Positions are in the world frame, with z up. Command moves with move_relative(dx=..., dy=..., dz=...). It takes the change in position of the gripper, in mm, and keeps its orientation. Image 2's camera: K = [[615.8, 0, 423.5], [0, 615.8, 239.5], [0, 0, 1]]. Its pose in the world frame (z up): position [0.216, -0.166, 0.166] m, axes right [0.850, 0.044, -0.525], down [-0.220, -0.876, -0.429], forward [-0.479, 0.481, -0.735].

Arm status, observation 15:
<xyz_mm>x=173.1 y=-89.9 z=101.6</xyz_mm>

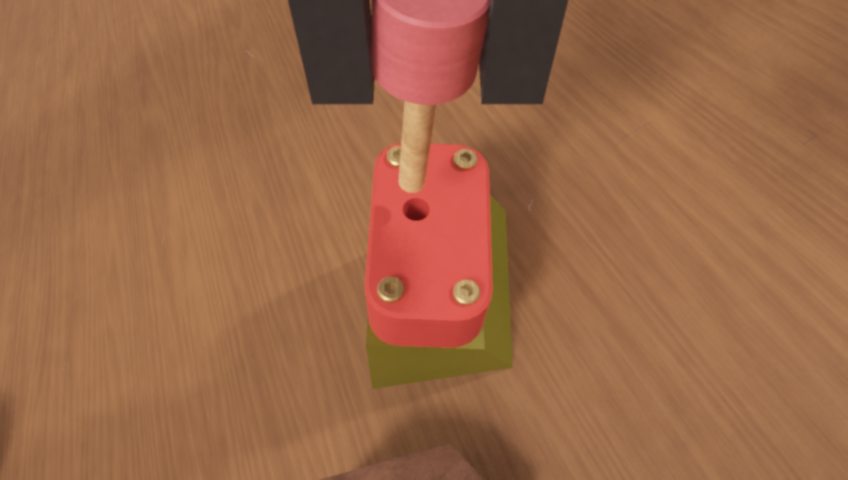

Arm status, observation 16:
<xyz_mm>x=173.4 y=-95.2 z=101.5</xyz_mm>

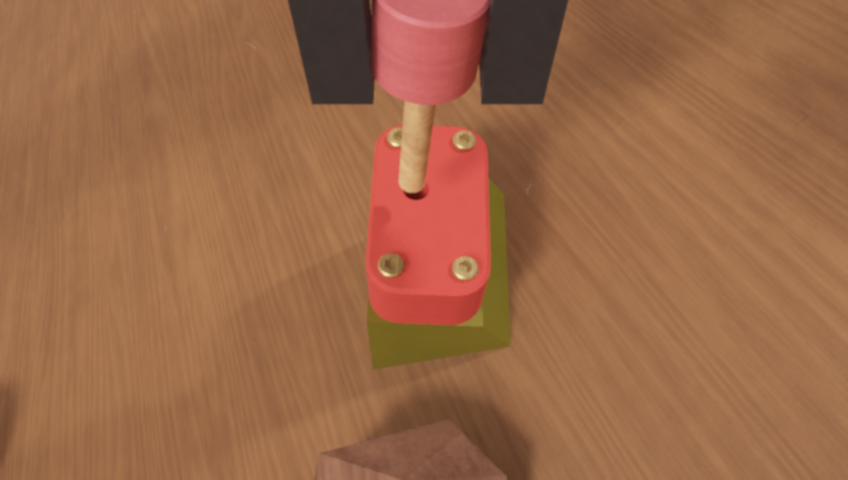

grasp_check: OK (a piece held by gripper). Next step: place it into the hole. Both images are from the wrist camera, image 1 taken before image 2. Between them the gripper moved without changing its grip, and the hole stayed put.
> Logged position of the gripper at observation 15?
x=173.1 y=-89.9 z=101.6

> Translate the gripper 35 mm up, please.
move_relative(dx=0.0, dy=0.0, dz=35.0)
